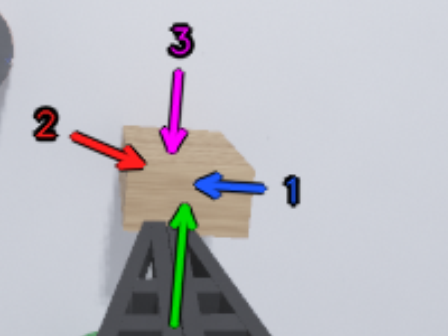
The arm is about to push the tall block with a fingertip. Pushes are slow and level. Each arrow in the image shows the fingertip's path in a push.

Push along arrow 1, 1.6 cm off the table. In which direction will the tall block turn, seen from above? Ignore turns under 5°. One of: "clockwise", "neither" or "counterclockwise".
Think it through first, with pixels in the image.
The push goes from (262, 188) to (199, 184).
In the image, it goes mostly left.
The center of mass is at (177, 174). Projected to the push's height, it's at (173, 163).
The push's line passes below the center of mass.
Pushing left, below the center of mass, turns it clockwise.
Answer: clockwise
